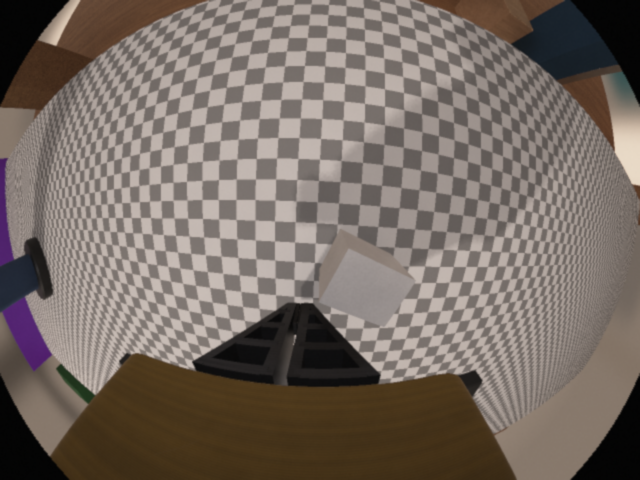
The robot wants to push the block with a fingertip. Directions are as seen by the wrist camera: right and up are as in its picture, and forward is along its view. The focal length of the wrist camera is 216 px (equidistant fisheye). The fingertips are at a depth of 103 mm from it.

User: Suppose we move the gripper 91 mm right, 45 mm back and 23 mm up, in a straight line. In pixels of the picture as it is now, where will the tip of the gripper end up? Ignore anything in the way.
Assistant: [525, 268]

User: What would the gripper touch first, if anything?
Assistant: The block

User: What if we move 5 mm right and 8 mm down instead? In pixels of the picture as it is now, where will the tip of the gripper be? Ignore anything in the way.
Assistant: [311, 324]

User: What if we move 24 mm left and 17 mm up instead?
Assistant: [252, 274]
